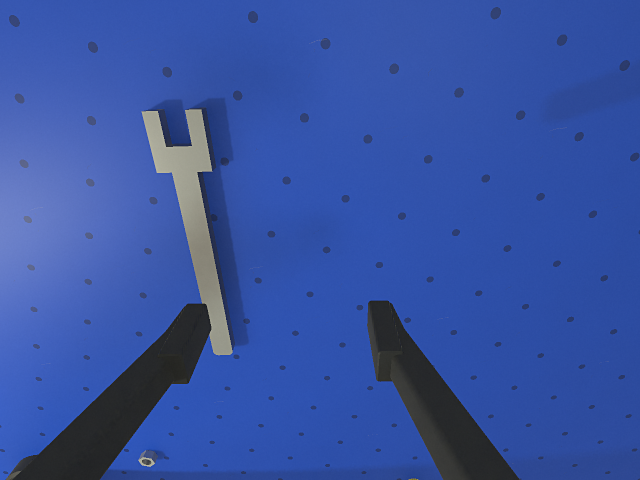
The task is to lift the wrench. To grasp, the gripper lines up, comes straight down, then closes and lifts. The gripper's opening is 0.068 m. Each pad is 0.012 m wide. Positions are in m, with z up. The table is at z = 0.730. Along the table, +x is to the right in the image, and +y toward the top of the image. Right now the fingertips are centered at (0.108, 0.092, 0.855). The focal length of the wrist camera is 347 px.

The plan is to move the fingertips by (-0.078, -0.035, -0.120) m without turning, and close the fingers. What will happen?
It's held firmly, and lifts cleanly.

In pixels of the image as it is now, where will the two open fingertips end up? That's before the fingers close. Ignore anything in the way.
(161, 252) and (247, 251)
